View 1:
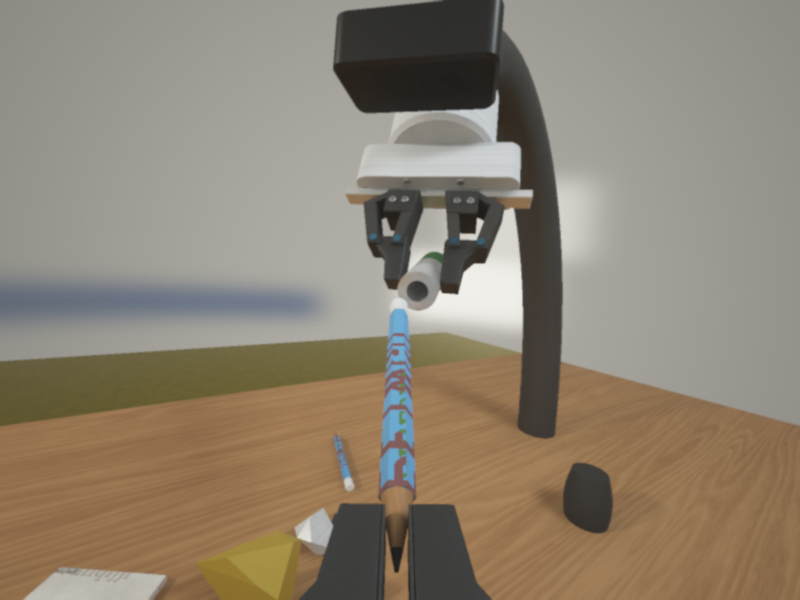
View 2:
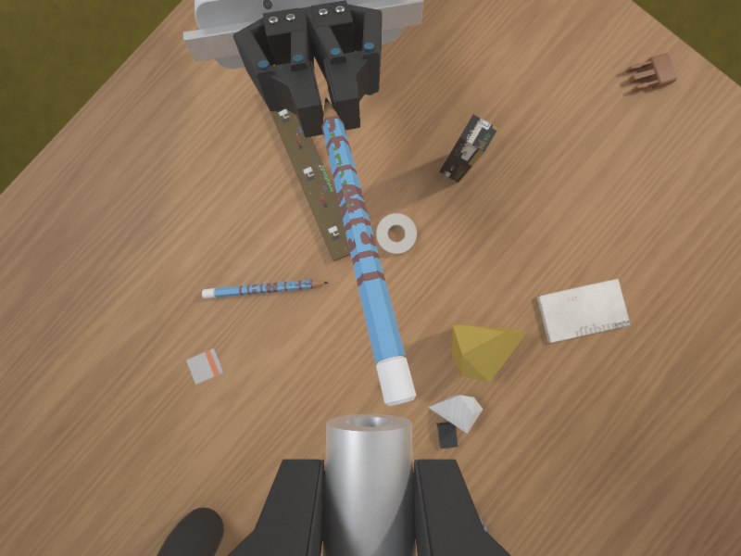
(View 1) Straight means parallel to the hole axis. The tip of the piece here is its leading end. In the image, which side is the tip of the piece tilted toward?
Left

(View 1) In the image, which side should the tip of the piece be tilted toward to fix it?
Right

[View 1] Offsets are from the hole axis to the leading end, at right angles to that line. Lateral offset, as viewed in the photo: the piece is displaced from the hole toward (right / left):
Left

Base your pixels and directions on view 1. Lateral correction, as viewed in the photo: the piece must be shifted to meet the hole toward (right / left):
Right

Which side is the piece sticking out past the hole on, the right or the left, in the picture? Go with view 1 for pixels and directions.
left

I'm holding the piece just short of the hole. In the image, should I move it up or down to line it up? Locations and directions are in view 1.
up

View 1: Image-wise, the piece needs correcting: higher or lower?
Higher

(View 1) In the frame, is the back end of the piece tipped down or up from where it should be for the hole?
down
